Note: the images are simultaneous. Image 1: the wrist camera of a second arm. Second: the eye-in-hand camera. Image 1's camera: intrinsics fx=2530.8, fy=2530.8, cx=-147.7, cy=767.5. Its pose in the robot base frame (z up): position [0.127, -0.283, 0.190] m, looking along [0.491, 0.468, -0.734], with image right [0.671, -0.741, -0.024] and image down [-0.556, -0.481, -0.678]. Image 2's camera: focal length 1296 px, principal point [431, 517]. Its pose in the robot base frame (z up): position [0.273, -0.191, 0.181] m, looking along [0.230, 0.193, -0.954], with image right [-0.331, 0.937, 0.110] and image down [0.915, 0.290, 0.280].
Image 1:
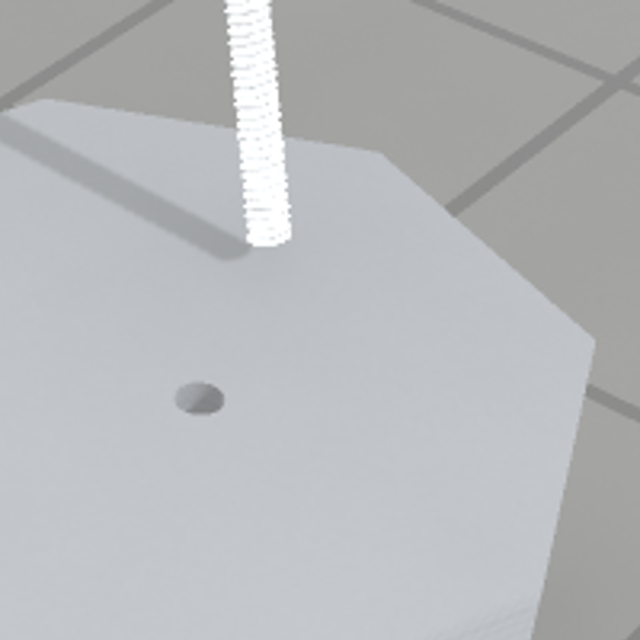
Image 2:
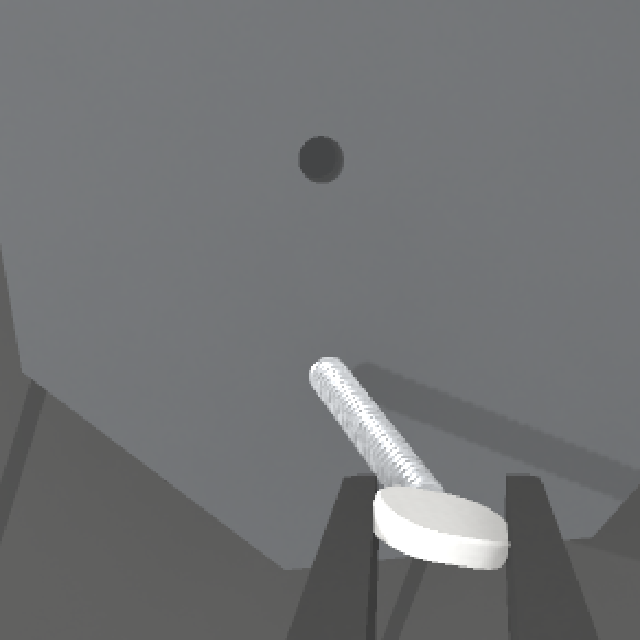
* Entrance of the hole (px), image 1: [199, 398]
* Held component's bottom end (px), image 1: [269, 238]
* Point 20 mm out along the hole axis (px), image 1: [218, 205]
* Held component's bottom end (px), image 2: [327, 374]
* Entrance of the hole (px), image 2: [321, 159]
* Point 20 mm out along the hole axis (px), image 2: [328, 164]
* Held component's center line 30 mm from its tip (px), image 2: [434, 515]
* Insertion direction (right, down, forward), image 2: [-0.11, -0.28, 0.95]
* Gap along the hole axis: 3.0 mm
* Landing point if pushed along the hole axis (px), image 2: [326, 368]
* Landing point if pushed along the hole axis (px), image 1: [266, 265]
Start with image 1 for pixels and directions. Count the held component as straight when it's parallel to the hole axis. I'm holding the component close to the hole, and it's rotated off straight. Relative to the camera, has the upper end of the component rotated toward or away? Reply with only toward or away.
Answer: away
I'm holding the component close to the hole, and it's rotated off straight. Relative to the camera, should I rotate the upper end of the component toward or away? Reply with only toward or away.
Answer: toward
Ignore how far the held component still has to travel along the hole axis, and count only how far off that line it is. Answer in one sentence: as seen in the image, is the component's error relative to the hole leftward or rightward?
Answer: Its error is rightward.
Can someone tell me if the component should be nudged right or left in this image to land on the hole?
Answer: It should be nudged left.
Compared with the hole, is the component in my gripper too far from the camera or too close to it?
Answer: It's too far from the camera.
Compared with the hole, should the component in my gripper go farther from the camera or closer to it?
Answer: It should go closer to the camera.
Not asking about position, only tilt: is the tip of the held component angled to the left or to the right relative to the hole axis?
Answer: Right
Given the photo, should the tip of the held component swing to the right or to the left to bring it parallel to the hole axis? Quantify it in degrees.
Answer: Left, 11°
